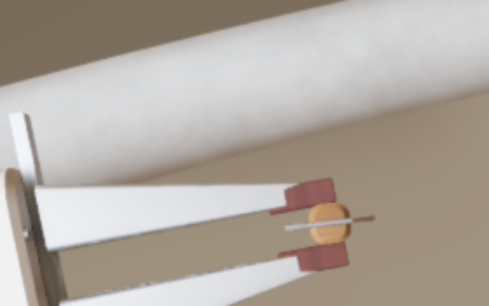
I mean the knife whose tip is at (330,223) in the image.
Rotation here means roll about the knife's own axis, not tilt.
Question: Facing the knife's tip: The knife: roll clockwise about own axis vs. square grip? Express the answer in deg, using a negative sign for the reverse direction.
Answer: +5
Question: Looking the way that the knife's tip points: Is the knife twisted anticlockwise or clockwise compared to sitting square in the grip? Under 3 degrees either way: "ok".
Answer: anticlockwise
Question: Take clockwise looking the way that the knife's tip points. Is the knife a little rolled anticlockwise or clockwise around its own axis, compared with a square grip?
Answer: anticlockwise
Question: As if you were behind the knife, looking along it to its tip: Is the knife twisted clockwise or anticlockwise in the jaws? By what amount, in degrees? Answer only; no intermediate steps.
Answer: 5 degrees anticlockwise
